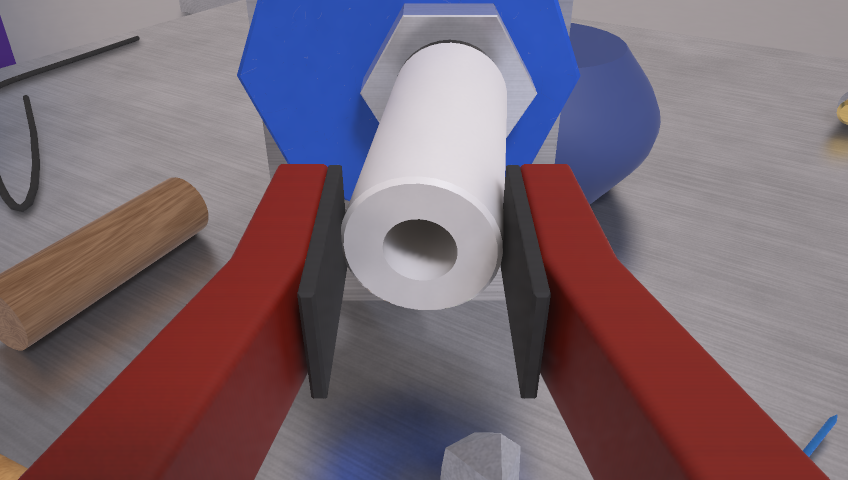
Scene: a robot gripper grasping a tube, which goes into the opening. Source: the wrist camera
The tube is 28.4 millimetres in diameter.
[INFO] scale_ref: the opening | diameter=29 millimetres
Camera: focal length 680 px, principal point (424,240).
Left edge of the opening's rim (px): (395,98)
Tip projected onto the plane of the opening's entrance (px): (448,82)
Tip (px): (450,98)
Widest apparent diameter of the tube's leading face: 113 px
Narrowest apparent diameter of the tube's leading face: 106 px
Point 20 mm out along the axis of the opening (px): (451,123)
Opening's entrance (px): (448,93)
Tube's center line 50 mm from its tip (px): (429,204)
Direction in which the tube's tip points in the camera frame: [0.11, -0.57, 0.81]

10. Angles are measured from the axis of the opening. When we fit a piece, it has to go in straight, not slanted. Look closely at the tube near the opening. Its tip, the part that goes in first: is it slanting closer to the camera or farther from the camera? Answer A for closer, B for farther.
A

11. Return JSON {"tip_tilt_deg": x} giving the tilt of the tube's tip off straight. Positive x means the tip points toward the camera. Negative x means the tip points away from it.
{"tip_tilt_deg": 2}

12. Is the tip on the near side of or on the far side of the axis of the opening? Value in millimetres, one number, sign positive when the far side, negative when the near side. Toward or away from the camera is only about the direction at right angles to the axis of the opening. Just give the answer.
-3.3

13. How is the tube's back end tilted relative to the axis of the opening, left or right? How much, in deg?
Left, 6°

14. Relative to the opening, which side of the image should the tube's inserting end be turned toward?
Left
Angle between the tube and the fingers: 6°
